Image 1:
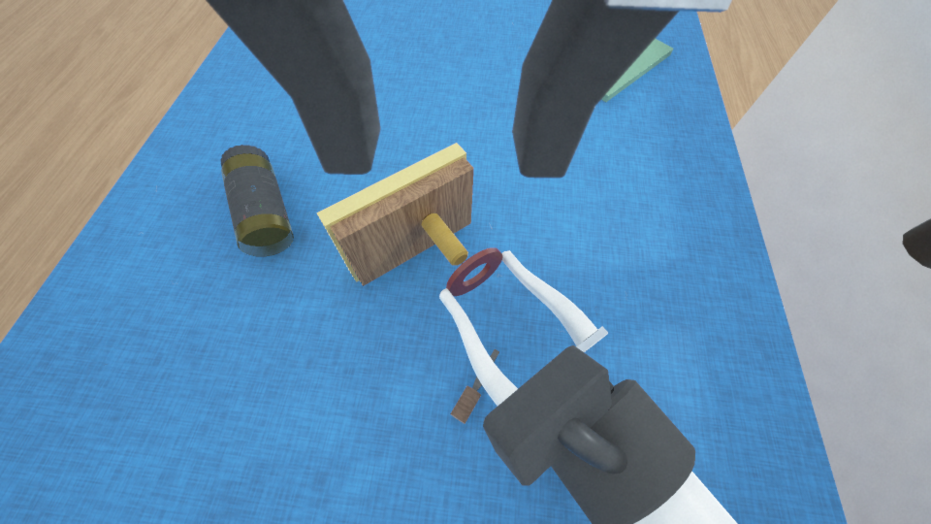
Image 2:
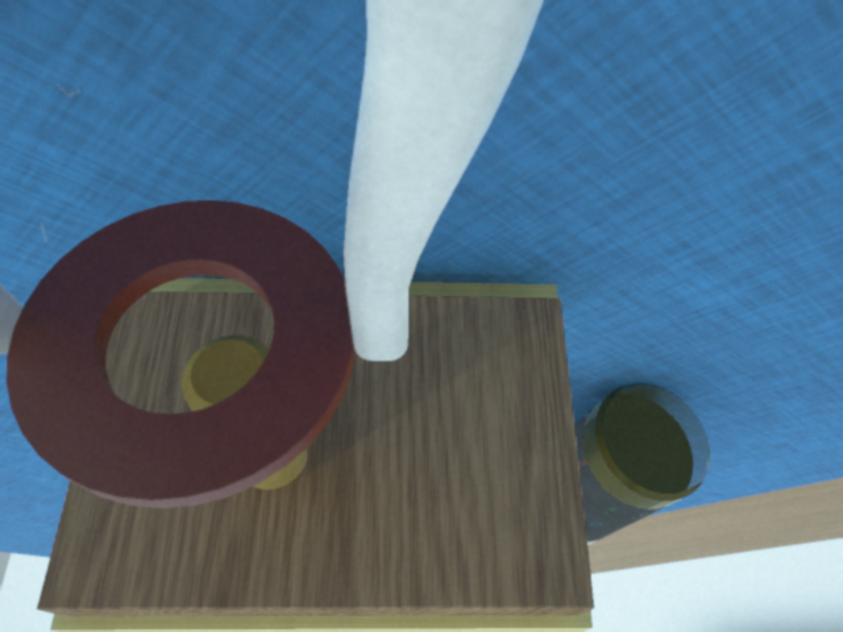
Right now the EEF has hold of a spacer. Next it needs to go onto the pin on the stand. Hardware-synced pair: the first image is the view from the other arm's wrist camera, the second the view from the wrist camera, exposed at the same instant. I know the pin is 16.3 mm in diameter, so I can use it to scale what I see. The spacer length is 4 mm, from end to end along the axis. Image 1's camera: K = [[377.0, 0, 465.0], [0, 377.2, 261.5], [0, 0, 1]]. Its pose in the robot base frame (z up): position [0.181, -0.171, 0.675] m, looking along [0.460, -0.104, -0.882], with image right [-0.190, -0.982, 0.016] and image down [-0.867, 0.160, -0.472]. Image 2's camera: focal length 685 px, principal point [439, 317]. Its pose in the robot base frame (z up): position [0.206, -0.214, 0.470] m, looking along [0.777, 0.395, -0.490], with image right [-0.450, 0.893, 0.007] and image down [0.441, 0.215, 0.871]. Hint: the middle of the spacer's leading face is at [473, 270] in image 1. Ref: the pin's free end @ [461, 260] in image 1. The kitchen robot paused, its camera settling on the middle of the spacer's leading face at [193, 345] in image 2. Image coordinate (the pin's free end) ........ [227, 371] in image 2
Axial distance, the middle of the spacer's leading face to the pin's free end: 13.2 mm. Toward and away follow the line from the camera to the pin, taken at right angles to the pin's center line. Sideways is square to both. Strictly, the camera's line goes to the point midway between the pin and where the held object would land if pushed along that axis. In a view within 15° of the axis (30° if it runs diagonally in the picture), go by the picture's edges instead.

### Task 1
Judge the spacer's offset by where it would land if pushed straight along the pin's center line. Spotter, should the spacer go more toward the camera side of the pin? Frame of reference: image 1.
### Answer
No
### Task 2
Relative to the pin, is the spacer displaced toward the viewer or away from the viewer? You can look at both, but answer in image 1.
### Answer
Toward the viewer
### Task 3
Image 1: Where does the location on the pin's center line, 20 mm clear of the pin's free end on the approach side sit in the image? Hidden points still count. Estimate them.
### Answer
[476, 279]
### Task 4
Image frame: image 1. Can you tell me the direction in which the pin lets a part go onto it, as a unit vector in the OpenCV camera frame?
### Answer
[-0.58, -0.73, 0.38]
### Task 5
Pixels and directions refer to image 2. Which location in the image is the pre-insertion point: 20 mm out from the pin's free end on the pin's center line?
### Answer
[196, 313]
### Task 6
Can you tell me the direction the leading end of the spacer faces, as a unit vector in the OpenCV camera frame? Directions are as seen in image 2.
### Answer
[-0.04, 0.49, 0.87]
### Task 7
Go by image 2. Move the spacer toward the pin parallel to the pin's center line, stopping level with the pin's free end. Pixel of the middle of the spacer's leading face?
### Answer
[214, 381]
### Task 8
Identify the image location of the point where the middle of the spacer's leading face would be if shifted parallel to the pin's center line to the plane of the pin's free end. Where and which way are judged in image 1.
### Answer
[463, 257]
